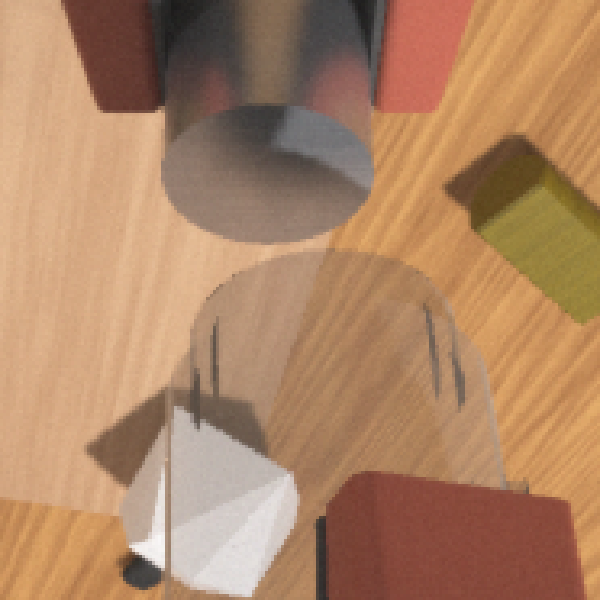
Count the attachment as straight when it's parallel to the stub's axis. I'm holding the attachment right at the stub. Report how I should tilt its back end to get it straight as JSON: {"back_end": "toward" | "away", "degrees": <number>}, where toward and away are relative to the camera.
{"back_end": "away", "degrees": 6.7}

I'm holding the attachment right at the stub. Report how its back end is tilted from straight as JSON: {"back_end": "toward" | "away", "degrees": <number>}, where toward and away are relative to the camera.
{"back_end": "toward", "degrees": 6.7}

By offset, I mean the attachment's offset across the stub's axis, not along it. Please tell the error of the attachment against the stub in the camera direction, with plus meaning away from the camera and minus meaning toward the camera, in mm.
+8.6 mm

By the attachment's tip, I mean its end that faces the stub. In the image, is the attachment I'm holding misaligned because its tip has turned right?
No

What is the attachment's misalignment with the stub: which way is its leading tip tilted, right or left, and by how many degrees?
Left, 2.2 degrees

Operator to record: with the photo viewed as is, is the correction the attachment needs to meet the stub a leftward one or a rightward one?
Leftward
